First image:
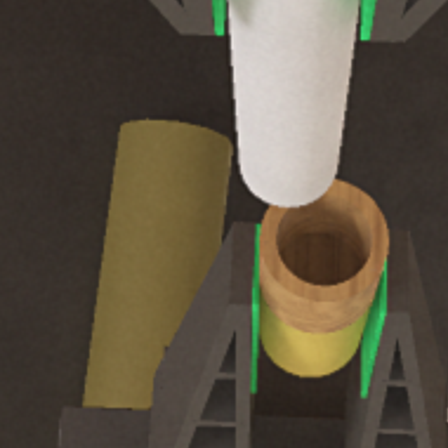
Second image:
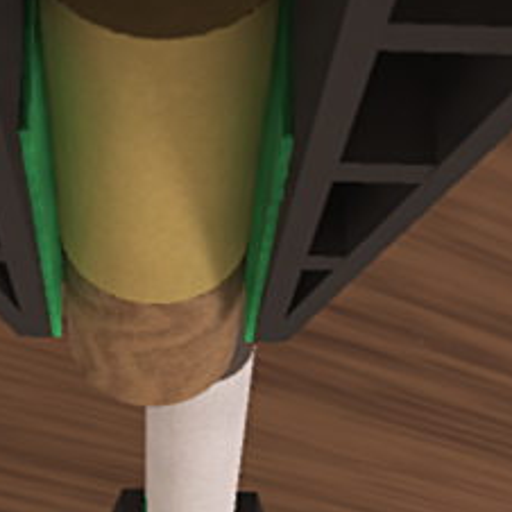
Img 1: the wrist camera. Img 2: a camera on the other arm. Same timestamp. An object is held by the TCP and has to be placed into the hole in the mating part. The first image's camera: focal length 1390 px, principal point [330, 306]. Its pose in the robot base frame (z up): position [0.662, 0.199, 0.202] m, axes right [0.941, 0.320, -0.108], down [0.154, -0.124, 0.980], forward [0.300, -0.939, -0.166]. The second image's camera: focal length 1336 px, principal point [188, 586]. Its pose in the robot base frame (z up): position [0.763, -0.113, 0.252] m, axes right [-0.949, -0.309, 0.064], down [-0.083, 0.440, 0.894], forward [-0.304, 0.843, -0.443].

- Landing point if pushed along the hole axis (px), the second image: [204, 277]
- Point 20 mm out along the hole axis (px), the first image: [331, 196]
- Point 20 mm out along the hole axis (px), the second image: [151, 416]
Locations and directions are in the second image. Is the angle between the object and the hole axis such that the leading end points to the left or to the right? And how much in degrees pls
Left, 1 degree
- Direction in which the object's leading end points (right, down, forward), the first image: [-0.04, 0.23, 0.97]
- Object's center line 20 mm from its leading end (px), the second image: [195, 416]
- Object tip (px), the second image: [200, 336]
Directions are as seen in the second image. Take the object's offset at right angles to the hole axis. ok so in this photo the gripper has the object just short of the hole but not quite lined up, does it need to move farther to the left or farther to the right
farther to the left
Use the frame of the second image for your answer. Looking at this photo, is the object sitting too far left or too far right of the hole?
It's sitting too far right.
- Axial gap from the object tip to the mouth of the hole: 13 mm
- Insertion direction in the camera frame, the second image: [0.03, -0.37, -0.93]
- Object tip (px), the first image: [288, 160]
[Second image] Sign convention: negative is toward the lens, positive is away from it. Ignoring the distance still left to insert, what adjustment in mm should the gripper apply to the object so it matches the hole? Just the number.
-8
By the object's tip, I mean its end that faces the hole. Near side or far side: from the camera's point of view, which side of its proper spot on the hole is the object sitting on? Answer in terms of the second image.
Far side
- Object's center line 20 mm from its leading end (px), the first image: [290, 107]
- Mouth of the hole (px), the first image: [324, 239]
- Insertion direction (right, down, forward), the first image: [-0.05, 0.25, 0.97]
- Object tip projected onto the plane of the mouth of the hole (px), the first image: [286, 189]
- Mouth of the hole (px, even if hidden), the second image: [153, 332]
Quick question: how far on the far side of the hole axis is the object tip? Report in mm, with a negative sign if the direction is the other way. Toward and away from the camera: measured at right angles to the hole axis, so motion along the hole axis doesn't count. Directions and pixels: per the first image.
+7
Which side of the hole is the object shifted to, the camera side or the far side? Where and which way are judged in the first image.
The far side, 7 mm.
